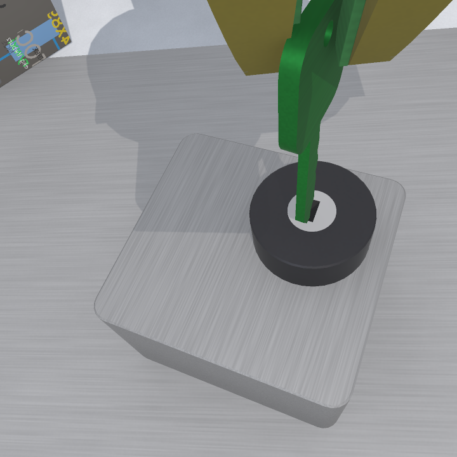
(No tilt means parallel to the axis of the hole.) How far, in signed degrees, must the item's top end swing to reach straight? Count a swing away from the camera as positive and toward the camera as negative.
-5°
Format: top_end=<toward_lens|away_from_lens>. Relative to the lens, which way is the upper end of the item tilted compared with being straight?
top_end=away_from_lens
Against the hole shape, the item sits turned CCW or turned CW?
CW
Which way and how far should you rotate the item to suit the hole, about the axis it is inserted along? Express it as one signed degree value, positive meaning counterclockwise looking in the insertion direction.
+5°
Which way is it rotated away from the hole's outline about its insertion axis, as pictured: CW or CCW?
CW
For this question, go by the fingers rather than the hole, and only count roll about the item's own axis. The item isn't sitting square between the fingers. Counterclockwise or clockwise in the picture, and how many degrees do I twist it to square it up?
Counterclockwise, 30°
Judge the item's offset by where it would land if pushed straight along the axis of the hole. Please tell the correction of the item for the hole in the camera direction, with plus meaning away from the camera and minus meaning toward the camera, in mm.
+3.9 mm
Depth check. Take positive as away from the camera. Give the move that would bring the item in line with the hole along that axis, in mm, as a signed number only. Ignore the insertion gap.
+3.9
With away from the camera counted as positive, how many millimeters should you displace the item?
3.9 mm
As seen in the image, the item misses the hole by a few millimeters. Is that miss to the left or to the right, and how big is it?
To the left, 1.8 mm
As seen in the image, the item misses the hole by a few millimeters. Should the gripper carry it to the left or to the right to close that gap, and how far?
To the right, 1.8 mm
